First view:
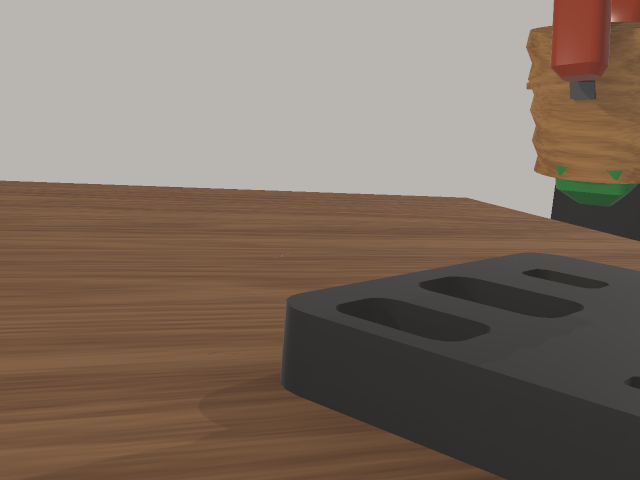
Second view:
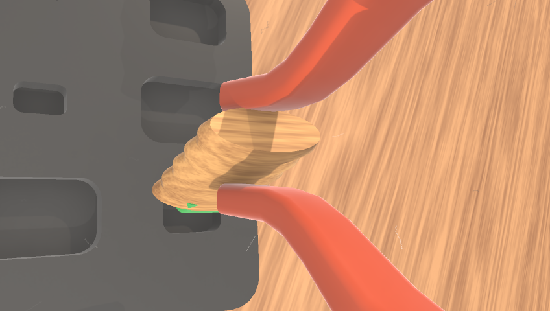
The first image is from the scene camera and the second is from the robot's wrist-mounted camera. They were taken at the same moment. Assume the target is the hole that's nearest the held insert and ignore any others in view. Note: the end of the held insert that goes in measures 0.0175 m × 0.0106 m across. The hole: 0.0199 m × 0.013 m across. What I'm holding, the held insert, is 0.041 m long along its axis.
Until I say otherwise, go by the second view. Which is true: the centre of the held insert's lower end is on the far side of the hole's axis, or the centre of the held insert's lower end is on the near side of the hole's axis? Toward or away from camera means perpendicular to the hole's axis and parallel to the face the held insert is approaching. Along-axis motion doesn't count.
Near side

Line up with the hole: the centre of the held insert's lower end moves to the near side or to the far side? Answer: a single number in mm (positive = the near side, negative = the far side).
-6.2

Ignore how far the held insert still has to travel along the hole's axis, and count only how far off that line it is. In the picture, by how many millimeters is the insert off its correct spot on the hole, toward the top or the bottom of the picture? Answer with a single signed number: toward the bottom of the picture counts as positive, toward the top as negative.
-3.5 mm

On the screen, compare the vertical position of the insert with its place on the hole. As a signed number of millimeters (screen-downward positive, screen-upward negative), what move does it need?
+3.5 mm

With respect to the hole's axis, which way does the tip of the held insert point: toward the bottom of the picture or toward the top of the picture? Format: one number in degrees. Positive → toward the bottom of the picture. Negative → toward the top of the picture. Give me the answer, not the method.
19

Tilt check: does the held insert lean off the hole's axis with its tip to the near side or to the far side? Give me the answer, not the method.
Near side

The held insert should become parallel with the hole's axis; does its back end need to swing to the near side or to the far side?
Near side
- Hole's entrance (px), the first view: (564, 278)
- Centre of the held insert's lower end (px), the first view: (597, 201)
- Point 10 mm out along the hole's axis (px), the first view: (570, 239)
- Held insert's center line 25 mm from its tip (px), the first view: (594, 98)
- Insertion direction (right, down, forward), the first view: [-0.09, 0.98, 0.17]
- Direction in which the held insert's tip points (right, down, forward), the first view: [0.16, 0.91, 0.38]
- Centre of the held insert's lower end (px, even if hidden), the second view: (197, 200)
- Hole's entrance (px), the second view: (192, 212)
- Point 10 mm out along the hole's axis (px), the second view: (204, 211)
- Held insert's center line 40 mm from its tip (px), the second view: (267, 131)
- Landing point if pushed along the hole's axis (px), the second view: (173, 204)
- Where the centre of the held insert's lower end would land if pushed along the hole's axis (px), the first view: (585, 285)

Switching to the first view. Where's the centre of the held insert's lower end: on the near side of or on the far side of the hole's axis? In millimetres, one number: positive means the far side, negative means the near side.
-5.1

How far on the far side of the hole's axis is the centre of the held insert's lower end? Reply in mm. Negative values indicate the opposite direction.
-5.1
